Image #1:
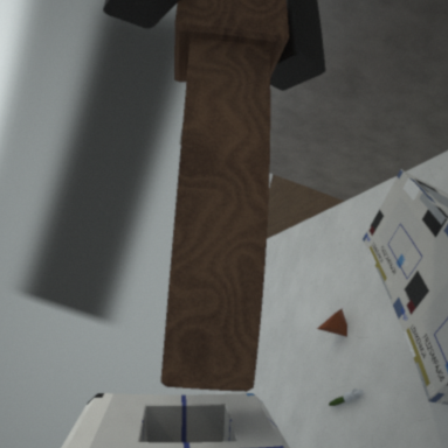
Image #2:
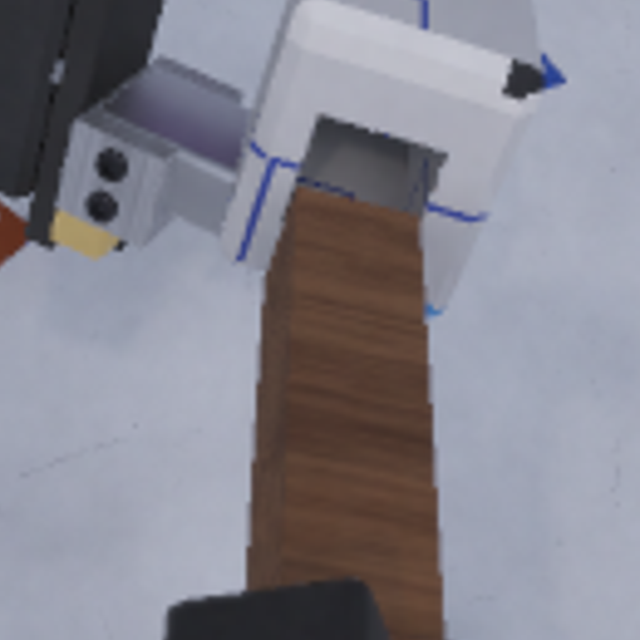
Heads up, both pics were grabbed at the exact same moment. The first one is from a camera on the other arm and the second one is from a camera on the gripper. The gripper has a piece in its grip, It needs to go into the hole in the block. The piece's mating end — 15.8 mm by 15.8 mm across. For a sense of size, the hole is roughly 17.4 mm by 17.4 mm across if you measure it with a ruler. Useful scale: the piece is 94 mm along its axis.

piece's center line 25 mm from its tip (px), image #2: [339, 383]
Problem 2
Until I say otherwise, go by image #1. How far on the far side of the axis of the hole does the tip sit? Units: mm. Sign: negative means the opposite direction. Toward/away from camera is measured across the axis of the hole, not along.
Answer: -1.4
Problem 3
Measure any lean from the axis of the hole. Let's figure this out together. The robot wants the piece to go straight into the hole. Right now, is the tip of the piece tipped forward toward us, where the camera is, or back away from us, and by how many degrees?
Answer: Forward toward us, 5 degrees.
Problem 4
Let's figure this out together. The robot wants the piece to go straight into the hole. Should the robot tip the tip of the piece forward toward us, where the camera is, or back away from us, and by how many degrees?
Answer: Back away from us, 5 degrees.
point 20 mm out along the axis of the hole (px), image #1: [187, 324]
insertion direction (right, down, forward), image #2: [0.06, -0.66, 0.75]
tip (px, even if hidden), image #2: [340, 243]
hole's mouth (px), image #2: [363, 189]
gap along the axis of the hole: 9.5 mm
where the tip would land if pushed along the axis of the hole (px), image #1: [202, 424]
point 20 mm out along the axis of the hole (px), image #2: [355, 275]
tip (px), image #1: [203, 379]
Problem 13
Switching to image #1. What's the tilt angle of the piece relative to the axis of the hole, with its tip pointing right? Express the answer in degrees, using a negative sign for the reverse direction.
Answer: -5
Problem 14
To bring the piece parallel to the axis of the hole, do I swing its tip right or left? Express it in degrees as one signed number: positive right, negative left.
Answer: +5
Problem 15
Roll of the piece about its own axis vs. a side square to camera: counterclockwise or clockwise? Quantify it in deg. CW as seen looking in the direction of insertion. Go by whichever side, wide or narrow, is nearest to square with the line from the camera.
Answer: 6 degrees counterclockwise
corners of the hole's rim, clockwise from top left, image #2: [318, 114], [448, 154], [404, 259], [281, 223]
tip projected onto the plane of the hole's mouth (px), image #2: [344, 203]
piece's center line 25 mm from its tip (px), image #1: [214, 247]
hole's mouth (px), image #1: [186, 421]
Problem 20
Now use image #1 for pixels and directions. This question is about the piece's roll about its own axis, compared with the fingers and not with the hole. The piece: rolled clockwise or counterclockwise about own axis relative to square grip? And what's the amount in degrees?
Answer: 31 degrees clockwise
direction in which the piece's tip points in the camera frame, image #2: [0.00, -0.74, 0.67]
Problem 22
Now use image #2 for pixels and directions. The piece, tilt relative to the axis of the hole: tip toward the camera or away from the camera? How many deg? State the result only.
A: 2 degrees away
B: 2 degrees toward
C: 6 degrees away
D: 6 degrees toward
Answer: D
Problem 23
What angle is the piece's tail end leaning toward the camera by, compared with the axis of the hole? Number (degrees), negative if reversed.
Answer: -6
